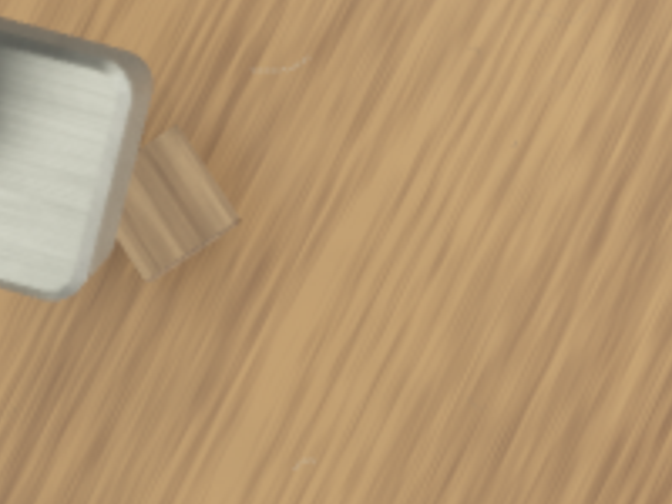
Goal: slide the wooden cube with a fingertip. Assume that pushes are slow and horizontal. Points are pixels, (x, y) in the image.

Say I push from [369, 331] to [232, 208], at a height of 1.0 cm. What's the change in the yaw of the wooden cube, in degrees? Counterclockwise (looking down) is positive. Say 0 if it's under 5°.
28
